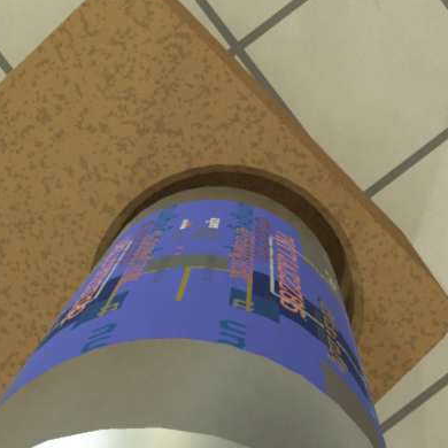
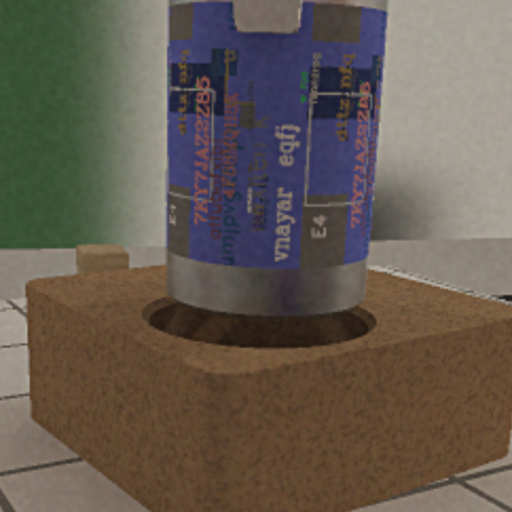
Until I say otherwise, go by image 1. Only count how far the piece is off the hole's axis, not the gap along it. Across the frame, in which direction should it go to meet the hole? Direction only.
right
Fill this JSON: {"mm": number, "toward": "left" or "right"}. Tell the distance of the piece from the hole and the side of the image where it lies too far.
{"mm": 2, "toward": "left"}
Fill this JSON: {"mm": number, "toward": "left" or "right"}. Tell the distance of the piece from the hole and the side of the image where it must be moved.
{"mm": 2, "toward": "right"}
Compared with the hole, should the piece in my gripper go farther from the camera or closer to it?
It should go farther from the camera.
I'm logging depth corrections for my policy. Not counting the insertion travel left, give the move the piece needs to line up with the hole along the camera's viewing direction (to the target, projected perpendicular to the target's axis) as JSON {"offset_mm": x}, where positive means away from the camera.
{"offset_mm": 1}
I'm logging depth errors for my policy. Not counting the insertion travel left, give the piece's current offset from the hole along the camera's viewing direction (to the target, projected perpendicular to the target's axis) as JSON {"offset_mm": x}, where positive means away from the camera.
{"offset_mm": -1}
